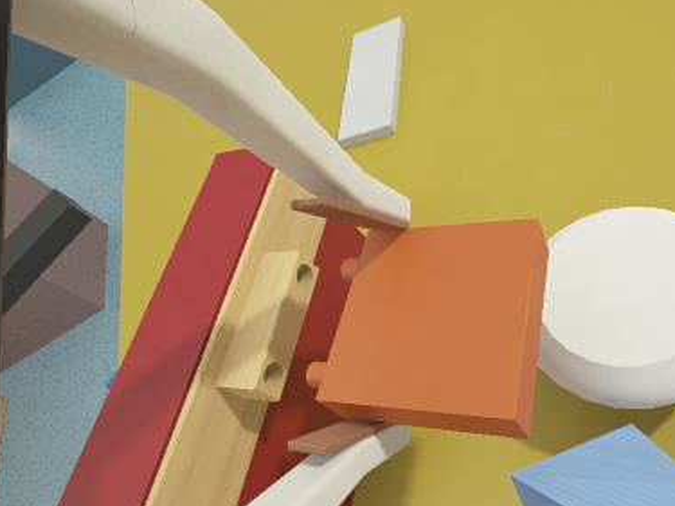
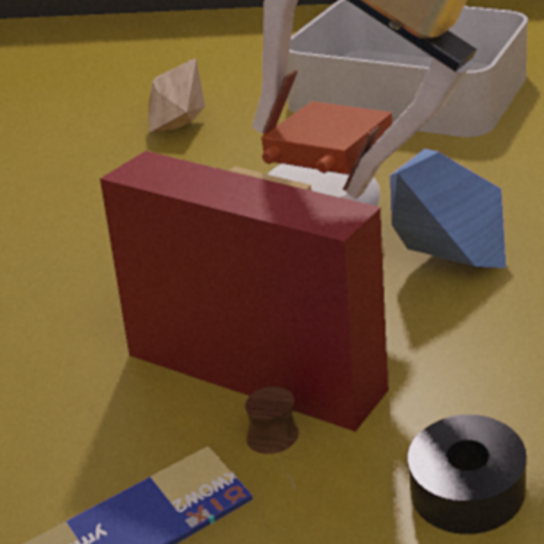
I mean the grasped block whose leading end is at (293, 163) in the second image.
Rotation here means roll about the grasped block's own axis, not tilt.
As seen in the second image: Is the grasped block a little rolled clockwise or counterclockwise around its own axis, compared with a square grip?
counterclockwise
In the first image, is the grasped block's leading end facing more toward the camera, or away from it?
away
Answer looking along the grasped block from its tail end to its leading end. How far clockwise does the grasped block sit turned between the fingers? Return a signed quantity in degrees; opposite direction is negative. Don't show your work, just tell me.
+29
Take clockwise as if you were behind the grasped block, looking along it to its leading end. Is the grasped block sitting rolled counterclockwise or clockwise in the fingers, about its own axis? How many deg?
29 deg clockwise
